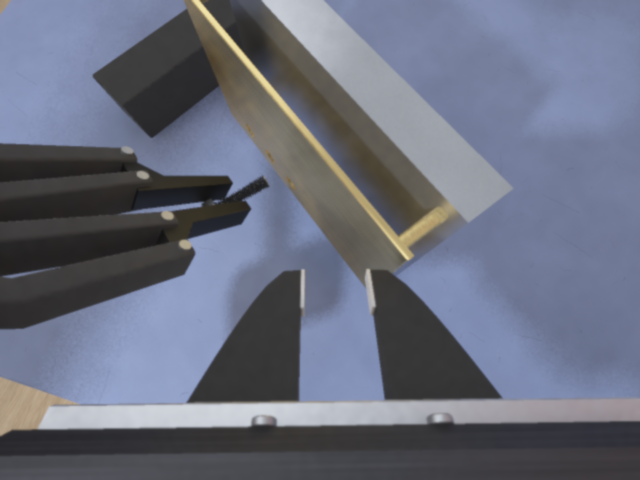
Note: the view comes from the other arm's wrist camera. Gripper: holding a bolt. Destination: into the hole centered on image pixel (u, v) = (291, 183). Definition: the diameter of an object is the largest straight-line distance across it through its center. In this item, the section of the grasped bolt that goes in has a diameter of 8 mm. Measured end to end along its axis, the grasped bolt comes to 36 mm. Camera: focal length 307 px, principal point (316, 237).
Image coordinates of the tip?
(266, 180)
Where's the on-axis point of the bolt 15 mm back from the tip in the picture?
(242, 194)
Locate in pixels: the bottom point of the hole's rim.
(295, 190)
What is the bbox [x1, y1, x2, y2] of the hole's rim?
[286, 176, 295, 190]
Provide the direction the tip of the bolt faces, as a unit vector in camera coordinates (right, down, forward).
[0.84, -0.53, 0.16]
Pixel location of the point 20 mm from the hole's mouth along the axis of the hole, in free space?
(260, 203)
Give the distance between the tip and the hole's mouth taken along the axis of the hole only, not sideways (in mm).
10.3
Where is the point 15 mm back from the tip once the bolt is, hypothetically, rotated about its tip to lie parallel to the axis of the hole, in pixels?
(242, 195)
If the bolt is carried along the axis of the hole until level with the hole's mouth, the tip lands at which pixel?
(281, 170)
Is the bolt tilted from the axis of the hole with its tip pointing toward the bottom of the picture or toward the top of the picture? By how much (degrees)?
3° down
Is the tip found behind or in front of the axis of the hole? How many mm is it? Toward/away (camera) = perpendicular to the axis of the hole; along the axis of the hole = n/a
Unclear from this view: probably between 8.0 mm in front and 4.0 mm behind. A closer look or another angle would help.
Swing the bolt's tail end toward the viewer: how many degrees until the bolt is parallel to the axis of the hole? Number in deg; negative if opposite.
0
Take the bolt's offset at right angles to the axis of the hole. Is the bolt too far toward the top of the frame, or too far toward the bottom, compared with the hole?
Too far toward the top
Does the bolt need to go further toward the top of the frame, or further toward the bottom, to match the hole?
Further toward the bottom
